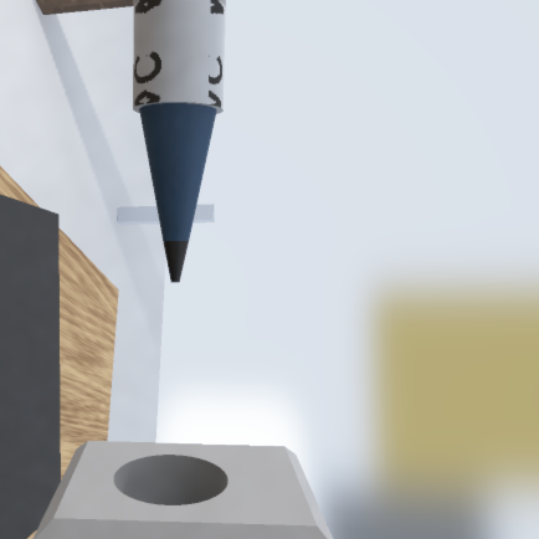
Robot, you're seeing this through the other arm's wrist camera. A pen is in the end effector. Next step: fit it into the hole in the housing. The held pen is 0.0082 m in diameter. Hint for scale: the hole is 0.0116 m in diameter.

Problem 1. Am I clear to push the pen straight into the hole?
Yes. It's lined up and straight, so slide it straight in.

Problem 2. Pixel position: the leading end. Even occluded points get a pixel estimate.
(175, 282)

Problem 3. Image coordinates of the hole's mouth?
(170, 477)

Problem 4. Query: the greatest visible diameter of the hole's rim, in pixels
115 px

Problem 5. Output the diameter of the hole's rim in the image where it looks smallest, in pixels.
50 px

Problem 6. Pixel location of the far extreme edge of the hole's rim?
(171, 454)

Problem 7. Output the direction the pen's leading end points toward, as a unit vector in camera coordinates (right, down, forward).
[-0.02, 0.99, 0.14]

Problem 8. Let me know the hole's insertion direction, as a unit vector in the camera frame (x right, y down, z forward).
[-0.02, 0.99, 0.14]

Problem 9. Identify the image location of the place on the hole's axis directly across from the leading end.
(173, 280)

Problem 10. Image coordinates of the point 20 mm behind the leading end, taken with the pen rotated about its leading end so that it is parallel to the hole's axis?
(178, 62)
